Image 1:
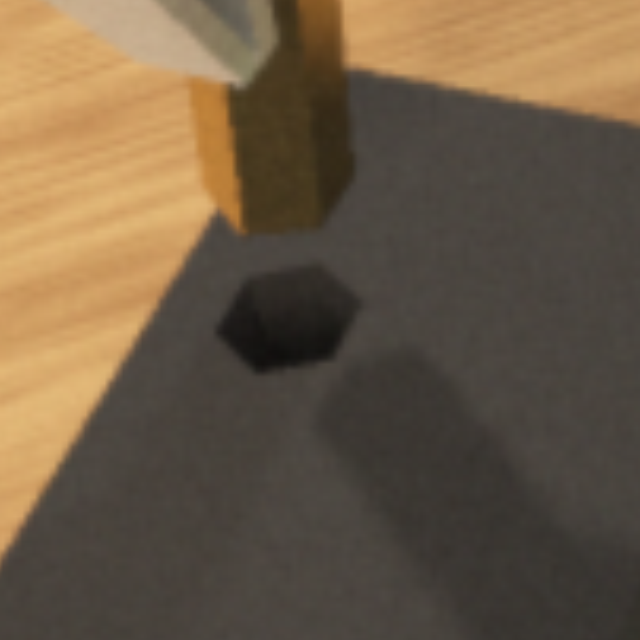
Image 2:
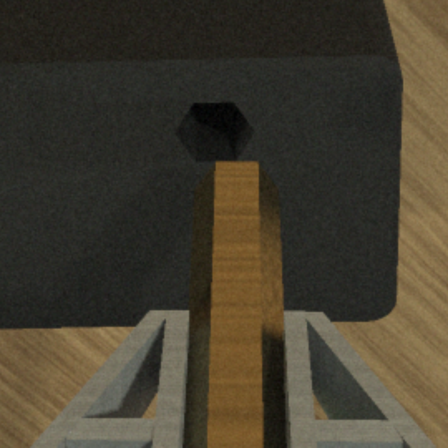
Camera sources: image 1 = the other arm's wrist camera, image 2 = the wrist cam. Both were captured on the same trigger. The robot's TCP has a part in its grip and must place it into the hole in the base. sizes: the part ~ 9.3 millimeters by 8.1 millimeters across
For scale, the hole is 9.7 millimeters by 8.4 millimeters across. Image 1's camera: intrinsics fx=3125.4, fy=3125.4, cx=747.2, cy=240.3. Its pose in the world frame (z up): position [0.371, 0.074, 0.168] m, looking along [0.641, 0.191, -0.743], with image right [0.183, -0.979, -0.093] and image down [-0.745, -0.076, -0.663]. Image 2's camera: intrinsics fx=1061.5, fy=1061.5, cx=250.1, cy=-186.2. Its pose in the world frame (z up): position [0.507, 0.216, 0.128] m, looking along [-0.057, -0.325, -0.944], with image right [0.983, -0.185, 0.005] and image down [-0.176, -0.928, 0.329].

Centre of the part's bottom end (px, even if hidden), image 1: (279, 188)
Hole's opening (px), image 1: (289, 317)
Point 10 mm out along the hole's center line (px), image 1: (256, 212)
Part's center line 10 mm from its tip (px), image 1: (267, 80)
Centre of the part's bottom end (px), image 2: (236, 184)
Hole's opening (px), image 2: (214, 132)
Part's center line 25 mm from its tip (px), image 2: (235, 398)
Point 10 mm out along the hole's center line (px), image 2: (212, 187)
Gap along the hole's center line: 9 mm
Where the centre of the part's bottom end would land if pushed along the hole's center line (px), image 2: (237, 133)
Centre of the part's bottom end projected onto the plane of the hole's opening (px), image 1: (309, 287)
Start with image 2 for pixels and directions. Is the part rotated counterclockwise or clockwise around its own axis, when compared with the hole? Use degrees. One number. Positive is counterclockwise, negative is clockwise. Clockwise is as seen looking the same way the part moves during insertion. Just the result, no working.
-2.1
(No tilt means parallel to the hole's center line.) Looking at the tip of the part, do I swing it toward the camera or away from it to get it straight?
Away
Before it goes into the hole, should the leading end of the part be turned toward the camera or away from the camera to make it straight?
away
